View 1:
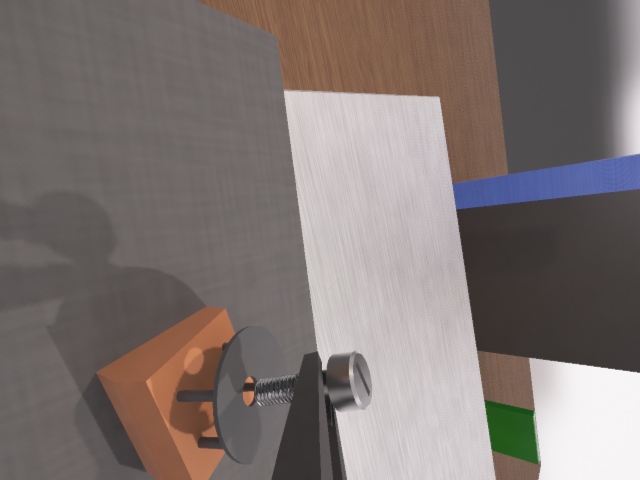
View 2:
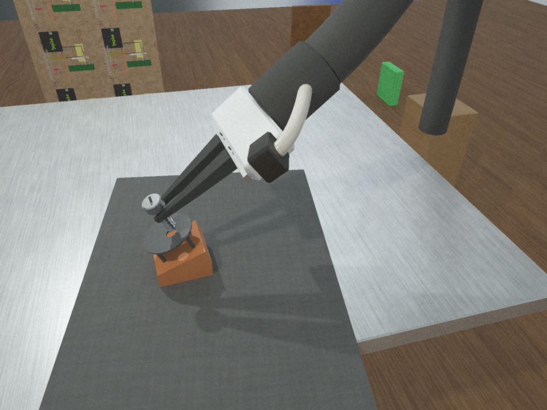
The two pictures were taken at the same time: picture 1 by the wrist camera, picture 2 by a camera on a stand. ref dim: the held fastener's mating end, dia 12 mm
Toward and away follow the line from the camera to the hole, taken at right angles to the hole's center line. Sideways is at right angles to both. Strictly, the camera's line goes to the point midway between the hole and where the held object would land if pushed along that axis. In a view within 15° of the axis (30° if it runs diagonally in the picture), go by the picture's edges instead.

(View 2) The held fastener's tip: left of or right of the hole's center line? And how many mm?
Right, 3.7 mm

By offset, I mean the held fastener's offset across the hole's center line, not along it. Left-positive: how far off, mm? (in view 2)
-3.7 mm

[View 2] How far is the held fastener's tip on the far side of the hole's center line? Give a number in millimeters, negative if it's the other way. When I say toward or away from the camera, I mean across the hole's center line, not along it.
-3.7

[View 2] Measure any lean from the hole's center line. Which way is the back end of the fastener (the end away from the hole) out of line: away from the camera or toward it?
Toward it

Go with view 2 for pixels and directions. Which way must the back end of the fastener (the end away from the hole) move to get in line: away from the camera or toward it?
Away from the camera
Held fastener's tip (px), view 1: (261, 392)
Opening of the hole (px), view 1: (250, 391)
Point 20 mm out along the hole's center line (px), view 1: (287, 390)
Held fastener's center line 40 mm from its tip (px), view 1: (340, 382)
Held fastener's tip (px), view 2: (171, 227)
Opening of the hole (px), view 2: (171, 232)
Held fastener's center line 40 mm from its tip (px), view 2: (155, 206)
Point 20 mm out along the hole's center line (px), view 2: (163, 221)
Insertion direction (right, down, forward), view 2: [0.31, 0.69, 0.66]
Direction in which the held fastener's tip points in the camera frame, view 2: [0.28, 0.62, 0.73]
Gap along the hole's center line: 9.1 mm
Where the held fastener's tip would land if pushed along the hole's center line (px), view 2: (174, 232)
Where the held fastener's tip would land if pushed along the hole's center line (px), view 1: (244, 392)

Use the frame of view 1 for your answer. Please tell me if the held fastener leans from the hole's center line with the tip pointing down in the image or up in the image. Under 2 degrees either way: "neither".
Down

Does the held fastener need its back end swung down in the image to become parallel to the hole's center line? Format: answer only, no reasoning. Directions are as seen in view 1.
Yes

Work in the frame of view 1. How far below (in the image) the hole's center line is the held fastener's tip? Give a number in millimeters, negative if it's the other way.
0.7

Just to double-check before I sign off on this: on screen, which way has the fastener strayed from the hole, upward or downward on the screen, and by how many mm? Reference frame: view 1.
Downward, 0.7 mm
